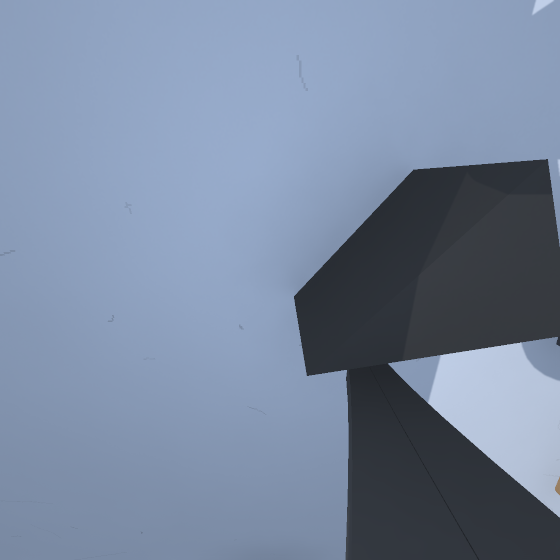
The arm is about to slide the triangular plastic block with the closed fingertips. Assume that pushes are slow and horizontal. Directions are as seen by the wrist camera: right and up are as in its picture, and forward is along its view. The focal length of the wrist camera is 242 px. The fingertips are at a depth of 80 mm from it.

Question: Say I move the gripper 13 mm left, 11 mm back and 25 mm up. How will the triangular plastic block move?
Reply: It slides, and turns clockwise by about 25° (seen from above).

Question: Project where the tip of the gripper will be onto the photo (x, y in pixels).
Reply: (333, 293)

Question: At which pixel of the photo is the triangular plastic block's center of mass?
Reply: (412, 269)

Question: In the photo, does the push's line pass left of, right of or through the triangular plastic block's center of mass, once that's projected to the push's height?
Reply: Left of it

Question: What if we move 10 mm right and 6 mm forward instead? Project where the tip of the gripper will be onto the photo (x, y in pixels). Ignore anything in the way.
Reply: (387, 361)

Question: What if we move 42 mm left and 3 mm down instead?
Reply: (237, 377)

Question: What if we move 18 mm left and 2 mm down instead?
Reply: (308, 373)
